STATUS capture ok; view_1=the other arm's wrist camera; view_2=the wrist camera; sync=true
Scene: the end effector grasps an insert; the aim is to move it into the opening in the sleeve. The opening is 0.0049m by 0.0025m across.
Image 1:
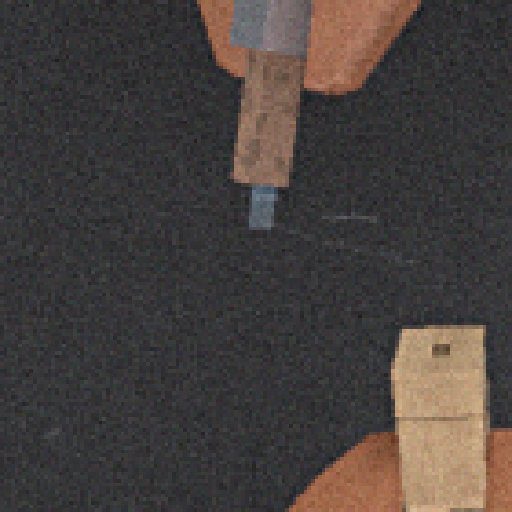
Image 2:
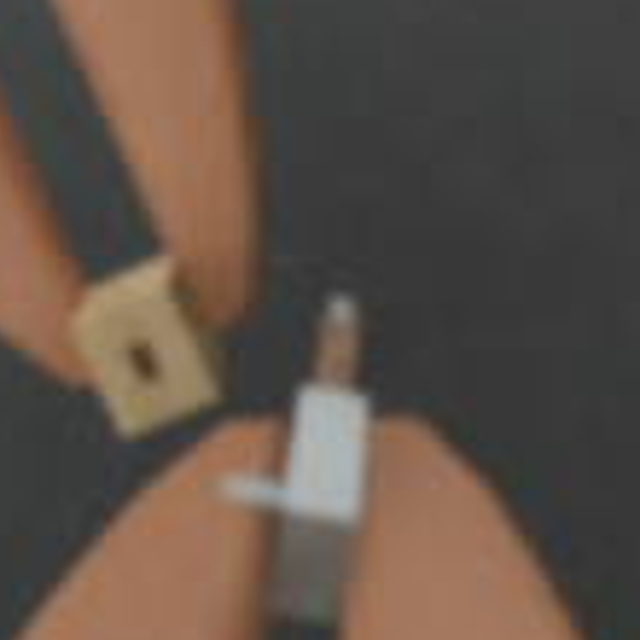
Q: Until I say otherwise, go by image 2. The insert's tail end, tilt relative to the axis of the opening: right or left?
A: Left
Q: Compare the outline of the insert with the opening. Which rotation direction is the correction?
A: Counterclockwise
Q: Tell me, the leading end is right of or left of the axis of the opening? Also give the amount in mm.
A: 22.7 mm right
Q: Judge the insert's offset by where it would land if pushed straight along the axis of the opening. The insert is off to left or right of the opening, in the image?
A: Right
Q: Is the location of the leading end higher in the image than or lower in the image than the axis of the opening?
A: Higher
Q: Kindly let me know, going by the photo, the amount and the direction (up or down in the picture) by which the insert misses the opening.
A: Up, 10.3 mm
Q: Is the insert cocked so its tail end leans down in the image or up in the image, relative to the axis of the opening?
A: Down
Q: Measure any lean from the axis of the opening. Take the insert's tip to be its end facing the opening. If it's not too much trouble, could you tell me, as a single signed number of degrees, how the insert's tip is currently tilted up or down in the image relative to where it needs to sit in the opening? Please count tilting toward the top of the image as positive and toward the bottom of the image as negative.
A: +18°
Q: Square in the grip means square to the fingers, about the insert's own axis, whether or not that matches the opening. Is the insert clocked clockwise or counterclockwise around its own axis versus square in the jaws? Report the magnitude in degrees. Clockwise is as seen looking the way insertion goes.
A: Unclear from this view: somewhere between 18 degrees clockwise and 20 degrees counterclockwise. A closer look or another angle would help.
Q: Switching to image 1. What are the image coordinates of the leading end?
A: (254, 227)
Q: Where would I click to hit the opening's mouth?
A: (439, 348)
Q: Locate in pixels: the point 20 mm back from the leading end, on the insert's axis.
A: (273, 82)
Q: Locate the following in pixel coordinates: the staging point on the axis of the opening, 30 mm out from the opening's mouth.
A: (424, 148)
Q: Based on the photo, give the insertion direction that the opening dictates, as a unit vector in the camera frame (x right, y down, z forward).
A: [0.07, 0.89, 0.44]
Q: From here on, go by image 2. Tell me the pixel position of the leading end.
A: (339, 316)
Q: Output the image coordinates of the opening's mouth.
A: (144, 363)
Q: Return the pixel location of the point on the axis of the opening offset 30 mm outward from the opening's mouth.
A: (125, 434)
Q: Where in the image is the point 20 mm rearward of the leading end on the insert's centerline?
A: (327, 419)
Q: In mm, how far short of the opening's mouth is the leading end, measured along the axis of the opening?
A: 20.0 mm
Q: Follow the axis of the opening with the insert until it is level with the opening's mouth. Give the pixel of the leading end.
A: (331, 279)
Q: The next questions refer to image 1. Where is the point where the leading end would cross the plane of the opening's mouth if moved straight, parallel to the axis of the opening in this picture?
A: (274, 354)
